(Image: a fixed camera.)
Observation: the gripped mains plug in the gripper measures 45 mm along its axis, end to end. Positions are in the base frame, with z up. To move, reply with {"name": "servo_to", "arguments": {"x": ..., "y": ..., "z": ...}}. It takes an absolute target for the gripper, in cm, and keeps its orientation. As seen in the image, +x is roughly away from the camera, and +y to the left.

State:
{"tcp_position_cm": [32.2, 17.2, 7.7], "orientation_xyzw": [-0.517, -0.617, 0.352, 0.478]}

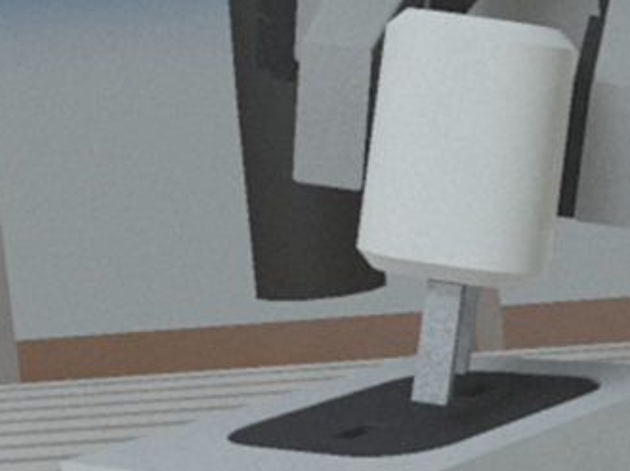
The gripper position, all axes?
[32.2, 17.2, 7.7]
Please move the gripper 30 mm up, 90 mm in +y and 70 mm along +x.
{"name": "servo_to", "arguments": {"x": 39.2, "y": 26.2, "z": 10.7}}
